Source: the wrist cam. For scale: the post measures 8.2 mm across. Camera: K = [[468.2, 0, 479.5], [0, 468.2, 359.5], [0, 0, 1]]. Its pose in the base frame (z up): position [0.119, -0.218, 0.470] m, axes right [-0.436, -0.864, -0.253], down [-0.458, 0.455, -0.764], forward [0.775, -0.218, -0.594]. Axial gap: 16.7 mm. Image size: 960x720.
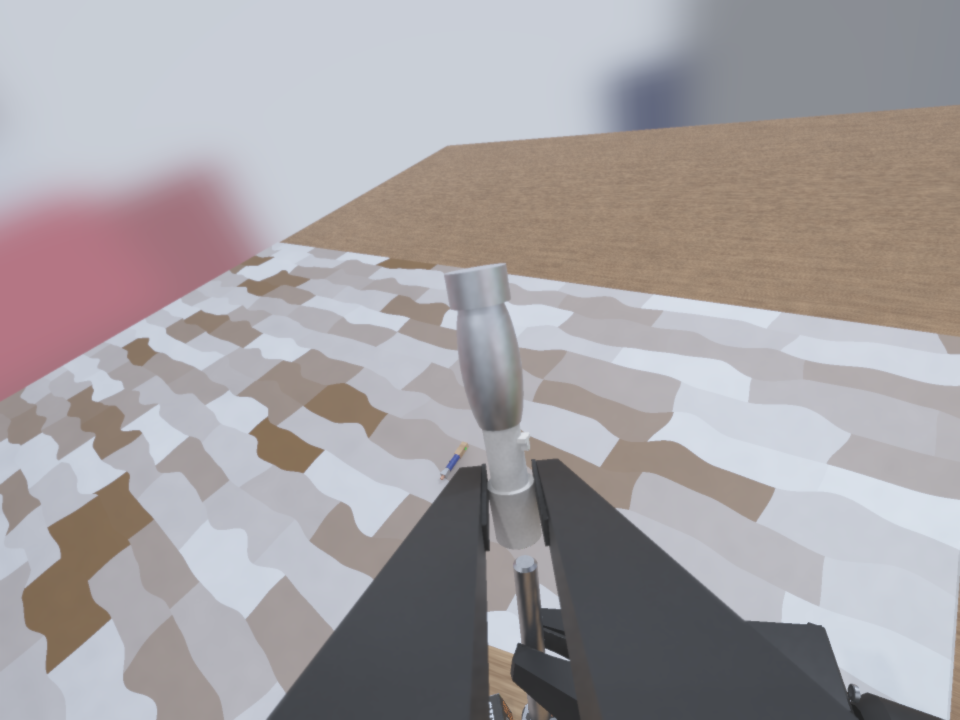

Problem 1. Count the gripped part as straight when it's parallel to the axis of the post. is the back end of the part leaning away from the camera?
yes
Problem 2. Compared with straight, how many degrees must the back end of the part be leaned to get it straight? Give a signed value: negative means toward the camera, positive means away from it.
-1.9°
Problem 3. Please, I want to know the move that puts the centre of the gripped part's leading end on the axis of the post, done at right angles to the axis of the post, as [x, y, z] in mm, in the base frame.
[6.7, -3.9, -3.1]
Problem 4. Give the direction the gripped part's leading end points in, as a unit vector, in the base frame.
[-0.32, 0.24, -0.92]
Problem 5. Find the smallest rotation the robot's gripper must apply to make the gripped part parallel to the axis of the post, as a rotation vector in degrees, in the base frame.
[2, -3, -1]
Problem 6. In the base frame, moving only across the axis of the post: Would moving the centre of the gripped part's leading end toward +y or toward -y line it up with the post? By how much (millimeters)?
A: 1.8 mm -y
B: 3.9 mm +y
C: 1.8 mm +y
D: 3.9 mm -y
D
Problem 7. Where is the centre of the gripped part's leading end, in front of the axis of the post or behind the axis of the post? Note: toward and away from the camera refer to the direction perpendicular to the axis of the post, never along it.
in front
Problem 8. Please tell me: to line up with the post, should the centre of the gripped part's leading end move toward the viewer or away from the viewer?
away
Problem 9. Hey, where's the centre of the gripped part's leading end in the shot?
[518, 535]
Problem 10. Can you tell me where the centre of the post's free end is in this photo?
[524, 561]
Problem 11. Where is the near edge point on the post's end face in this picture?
[525, 567]
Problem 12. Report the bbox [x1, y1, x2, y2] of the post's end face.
[515, 555, 534, 567]
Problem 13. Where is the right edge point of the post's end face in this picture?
[534, 560]
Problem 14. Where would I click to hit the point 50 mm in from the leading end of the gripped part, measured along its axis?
[493, 380]
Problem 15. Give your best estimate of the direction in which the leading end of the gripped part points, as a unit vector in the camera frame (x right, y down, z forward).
[0.16, 0.96, 0.24]
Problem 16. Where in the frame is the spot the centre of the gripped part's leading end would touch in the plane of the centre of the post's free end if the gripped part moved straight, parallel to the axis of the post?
[523, 580]
